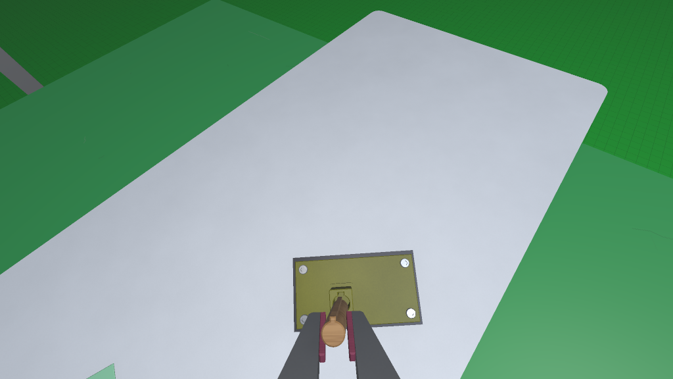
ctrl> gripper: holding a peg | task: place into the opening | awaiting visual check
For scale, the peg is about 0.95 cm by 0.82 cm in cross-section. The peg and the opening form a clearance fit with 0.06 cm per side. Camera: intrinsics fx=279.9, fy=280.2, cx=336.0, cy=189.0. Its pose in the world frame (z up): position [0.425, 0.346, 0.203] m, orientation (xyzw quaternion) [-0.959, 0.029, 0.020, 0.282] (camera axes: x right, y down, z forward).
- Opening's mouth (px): (341, 303)
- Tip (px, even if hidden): (340, 307)
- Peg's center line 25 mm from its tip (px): (337, 316)
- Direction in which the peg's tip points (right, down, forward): [0.06, 0.25, 0.97]

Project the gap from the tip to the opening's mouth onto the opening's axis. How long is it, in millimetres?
Unclear from nearly end-on: probably 5 to 23 mm. A look from the side would help.
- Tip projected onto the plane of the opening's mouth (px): (340, 305)
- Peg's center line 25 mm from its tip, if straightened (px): (338, 314)

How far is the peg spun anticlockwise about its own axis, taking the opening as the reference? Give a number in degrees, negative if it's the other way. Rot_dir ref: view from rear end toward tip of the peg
-1.8

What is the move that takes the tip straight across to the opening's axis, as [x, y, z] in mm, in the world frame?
[0.3, 0.8, 0.2]

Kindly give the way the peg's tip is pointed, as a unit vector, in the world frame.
[0.02, 0.31, -0.95]

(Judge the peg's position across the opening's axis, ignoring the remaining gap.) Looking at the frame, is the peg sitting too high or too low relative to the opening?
Too low

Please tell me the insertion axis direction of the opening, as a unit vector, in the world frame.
[0.00, 0.29, -0.96]
